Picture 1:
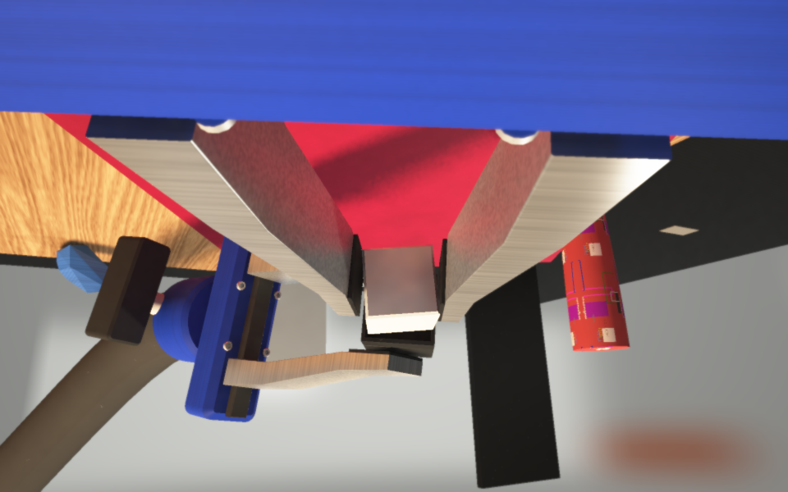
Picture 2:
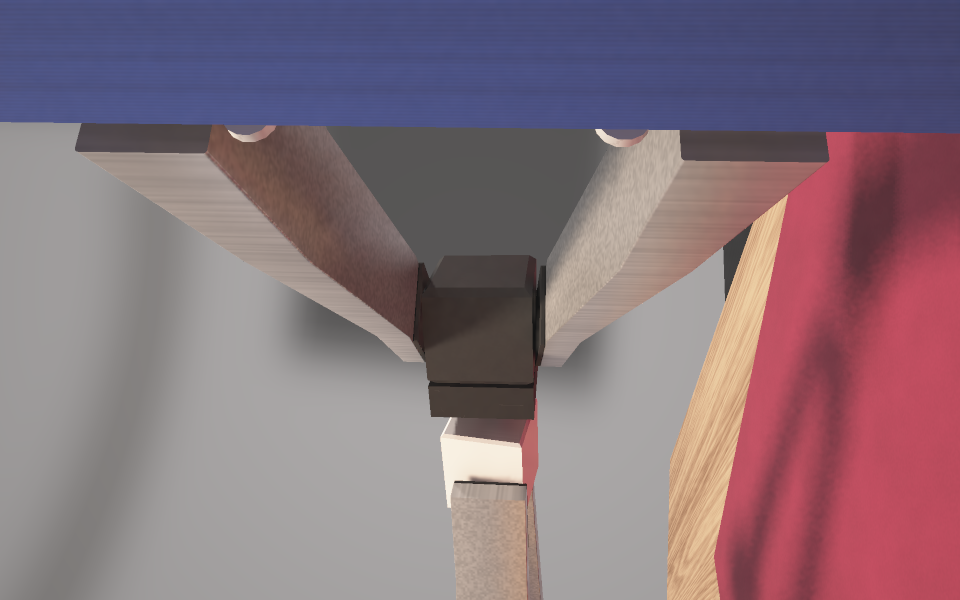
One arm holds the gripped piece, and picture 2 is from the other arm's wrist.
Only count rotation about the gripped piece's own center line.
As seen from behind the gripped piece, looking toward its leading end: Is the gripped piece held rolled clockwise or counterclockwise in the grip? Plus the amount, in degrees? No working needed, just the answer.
8 degrees counterclockwise
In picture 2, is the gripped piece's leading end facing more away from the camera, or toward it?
Toward
